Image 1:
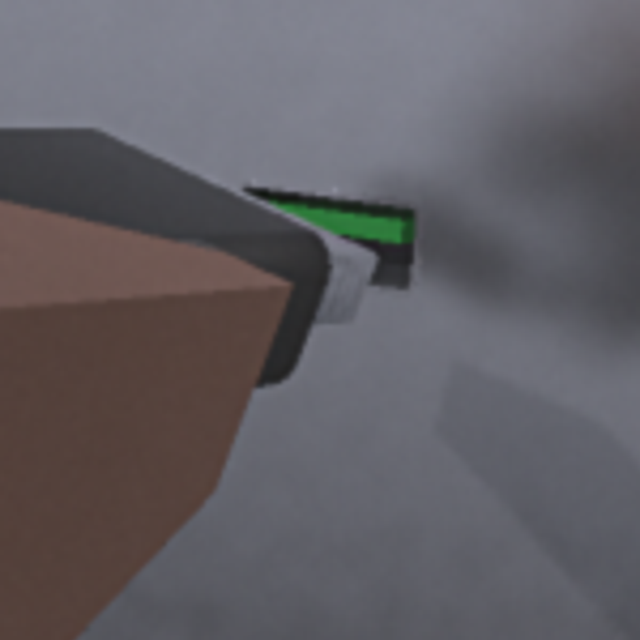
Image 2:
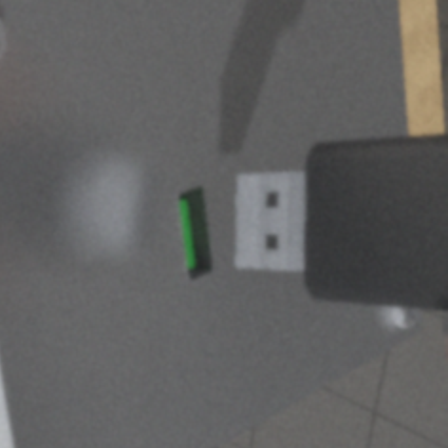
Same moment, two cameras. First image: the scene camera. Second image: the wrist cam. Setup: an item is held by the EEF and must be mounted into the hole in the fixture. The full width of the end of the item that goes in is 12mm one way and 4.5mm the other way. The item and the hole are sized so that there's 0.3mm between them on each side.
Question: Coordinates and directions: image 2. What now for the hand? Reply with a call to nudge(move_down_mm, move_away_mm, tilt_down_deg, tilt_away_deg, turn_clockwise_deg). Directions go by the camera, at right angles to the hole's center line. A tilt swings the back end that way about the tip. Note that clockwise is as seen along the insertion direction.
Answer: nudge(2.4, 0.8, 4, 3, -16)

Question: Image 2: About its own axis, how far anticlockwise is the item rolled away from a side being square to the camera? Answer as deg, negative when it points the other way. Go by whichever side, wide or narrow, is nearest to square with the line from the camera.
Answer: 0
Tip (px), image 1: [282, 250]
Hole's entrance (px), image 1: [325, 237]
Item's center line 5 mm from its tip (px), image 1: [240, 252]
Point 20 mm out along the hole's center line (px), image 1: [131, 252]
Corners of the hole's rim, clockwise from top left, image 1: [241, 185], [417, 208], [411, 291], [235, 266]
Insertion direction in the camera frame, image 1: [0.34, -0.04, 0.94]
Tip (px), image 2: [247, 220]
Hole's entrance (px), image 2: [195, 233]
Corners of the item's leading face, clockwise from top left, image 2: [235, 174], [259, 175], [258, 266], [234, 267]
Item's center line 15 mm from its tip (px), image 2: [351, 221]
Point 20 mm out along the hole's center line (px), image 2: [328, 248]
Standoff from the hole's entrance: 8.6 mm
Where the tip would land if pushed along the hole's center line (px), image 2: [194, 215]
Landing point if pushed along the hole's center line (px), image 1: [361, 243]

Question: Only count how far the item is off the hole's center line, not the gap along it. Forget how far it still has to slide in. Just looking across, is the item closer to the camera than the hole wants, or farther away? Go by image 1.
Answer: closer

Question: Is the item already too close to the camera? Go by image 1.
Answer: Yes
